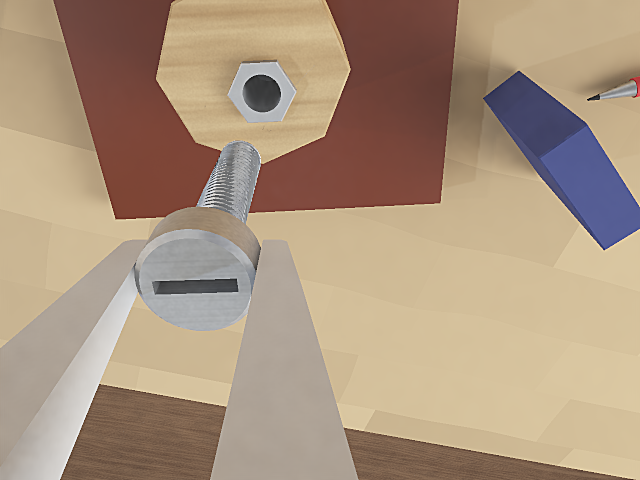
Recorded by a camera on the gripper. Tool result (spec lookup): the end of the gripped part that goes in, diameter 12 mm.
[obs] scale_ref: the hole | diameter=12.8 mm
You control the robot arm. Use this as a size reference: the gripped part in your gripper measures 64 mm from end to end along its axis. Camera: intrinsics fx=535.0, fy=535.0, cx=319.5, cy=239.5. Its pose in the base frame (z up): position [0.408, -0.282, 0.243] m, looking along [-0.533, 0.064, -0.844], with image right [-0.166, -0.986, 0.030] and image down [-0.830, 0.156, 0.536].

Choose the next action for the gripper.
Tilt the gripped part's rear end 2 deg to the right, pivoting on its tip. Move the gripped part 1.9 mm to the right and 9.1 mm nearer to the camera. Then guide it straight in.
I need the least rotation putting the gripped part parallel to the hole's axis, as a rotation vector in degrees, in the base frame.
[1, -3, 0]
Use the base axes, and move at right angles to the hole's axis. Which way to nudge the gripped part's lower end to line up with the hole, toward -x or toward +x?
+x
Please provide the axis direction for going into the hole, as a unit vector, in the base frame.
[0.00, 0.00, -1.00]
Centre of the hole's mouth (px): (261, 93)
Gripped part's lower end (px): (240, 159)
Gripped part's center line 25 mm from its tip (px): (227, 196)
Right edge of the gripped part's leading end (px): (260, 164)
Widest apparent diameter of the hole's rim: 39 px
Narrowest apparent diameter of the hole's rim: 37 px
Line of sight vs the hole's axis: 18 deg
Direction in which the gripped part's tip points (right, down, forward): [0.00, -0.50, 0.87]
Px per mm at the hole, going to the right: 3.0
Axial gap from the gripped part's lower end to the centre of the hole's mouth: 34.7 mm
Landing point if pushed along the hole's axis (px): (250, 117)
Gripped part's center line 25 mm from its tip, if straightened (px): (231, 200)
